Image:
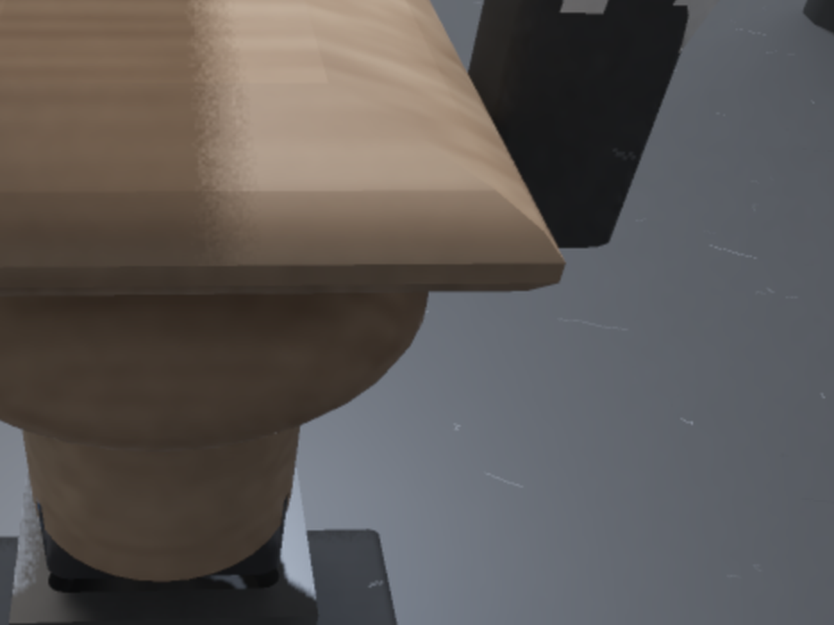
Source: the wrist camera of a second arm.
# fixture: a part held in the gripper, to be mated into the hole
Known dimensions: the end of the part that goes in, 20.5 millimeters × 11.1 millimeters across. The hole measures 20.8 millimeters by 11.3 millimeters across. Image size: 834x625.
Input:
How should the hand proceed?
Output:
It's lined up and straight, so guide it straight in.
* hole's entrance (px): [163, 539]
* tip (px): [163, 529]
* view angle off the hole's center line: 37°
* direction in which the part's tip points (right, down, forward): [-0.02, 0.72, 0.70]
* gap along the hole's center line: 1.5 mm
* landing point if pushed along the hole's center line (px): [163, 539]
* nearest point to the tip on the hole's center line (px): [163, 529]
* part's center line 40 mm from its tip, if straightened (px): [158, 134]
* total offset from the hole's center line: 0.0 mm
